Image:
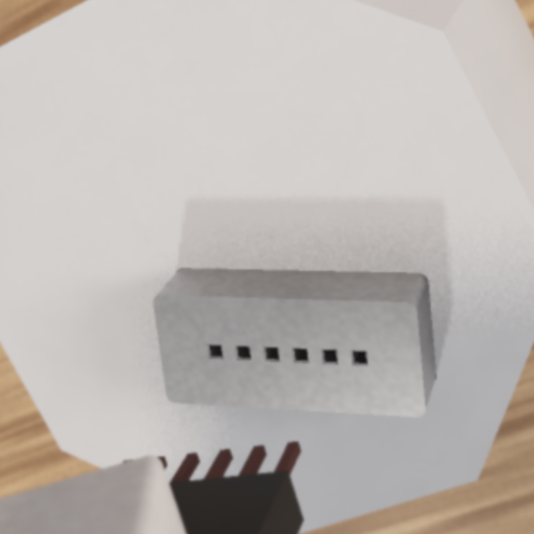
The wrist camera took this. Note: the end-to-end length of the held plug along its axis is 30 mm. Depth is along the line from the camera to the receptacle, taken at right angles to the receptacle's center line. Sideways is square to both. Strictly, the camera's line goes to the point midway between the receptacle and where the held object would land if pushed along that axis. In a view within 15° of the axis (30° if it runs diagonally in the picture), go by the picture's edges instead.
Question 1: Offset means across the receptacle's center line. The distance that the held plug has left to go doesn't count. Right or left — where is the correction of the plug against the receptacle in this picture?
Right
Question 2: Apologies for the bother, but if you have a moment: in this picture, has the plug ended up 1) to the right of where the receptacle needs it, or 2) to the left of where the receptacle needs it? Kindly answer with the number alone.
2
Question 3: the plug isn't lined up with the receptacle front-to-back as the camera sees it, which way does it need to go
back, away from the camera
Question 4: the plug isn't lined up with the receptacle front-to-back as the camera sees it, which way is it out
forward, toward the camera
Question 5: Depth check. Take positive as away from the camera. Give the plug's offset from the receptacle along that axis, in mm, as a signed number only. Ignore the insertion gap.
-2
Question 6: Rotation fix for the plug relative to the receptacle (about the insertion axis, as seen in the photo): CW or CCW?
CW
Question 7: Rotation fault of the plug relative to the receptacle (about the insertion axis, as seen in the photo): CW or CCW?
CCW
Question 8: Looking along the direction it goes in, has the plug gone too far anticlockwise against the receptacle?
Yes
